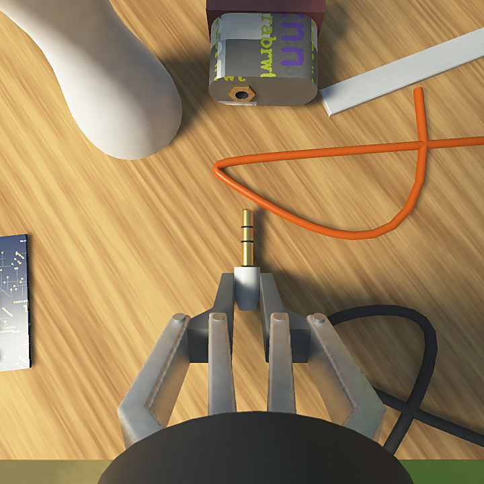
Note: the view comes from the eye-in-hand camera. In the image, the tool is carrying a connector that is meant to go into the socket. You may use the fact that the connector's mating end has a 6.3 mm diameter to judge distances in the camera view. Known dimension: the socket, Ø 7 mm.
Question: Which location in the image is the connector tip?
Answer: [247, 209]
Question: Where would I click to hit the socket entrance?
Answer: [241, 95]
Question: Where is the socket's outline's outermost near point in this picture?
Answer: [241, 91]
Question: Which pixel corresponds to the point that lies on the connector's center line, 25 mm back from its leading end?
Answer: [247, 257]
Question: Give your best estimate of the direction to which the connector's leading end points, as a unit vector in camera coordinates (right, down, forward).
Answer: [0.00, -1.00, 0.09]
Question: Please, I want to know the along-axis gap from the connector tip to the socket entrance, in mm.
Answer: 58.6
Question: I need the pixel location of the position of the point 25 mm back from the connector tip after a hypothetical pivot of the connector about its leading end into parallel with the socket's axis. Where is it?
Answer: [246, 257]
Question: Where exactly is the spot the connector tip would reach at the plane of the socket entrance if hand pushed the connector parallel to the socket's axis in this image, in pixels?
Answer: [249, 104]
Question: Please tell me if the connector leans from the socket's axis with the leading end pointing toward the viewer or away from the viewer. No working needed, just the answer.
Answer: toward
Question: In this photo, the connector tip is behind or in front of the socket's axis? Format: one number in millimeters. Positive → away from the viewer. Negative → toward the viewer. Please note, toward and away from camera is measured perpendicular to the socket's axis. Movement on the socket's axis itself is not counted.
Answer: +7.9
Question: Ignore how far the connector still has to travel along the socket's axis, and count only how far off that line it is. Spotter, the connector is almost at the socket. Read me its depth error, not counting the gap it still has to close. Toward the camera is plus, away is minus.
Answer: -7.9 mm
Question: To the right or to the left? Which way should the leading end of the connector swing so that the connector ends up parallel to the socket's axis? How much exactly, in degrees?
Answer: 1° right
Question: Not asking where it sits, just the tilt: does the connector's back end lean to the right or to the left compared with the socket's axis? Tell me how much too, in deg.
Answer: 1° right
